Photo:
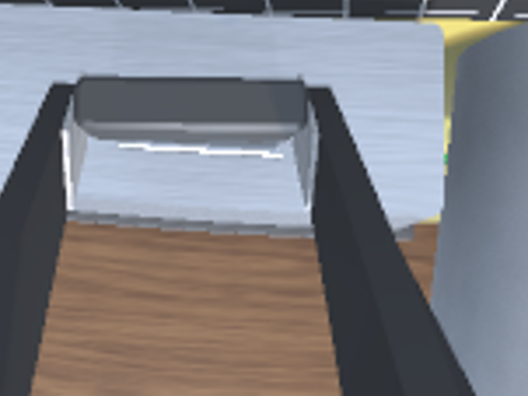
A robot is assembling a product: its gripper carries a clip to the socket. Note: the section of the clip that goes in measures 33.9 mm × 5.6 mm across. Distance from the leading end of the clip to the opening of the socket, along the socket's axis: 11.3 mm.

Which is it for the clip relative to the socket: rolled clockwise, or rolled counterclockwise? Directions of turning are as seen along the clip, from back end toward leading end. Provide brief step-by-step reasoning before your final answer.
Across its leading end, its midline runs from (116, 128) to (262, 130)
Matched to the socket, that would run from (116, 124) to (262, 134)
So it's rolled about 3° counterclockwise
Final answer: counterclockwise
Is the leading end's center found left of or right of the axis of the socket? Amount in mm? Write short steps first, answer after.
Leading end at (189, 129), socket at (200, 131)
Gap along the axis ≈ 11.3 mm
Pushed straight in, it lands at (193, 138)
Its miss has a component of 6.7 px left
Scale that way ≈ 4.51 px/mm
Offset = 6.7 / 4.51 = 1.5 mm
Final answer: 1.5 mm left
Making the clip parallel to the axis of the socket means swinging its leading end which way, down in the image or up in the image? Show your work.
Leading end at (189, 129)
30 mm back along its center line: (190, 111)
If it were straight, that would be at (175, 98)
The difference has a component of 12.9 px down in the image
At about 5.7 px/mm, that's 12.9 / 5.7 = 2.3 mm
Its back end leans asin(2.3 / 30) = 4° that way, so its leading end points up in the image
Final answer: down
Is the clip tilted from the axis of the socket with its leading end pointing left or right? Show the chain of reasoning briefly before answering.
Leading end at (189, 129)
30 mm back along its center line: (190, 111)
If it were straight, that would be at (175, 98)
The difference has a component of 15.3 px right
At about 5.81 px/mm, that's 15.3 / 5.81 = 2.6 mm
Its back end leans asin(2.6 / 30) = 5° that way, so its leading end points left
Final answer: left
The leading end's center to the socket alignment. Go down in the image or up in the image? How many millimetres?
1.6 mm up
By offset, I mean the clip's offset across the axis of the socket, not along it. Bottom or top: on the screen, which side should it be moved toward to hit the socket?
top
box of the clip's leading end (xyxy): [115, 115, 262, 143]
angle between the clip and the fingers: 35°
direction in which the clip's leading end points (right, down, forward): [0.01, 0.26, 0.97]
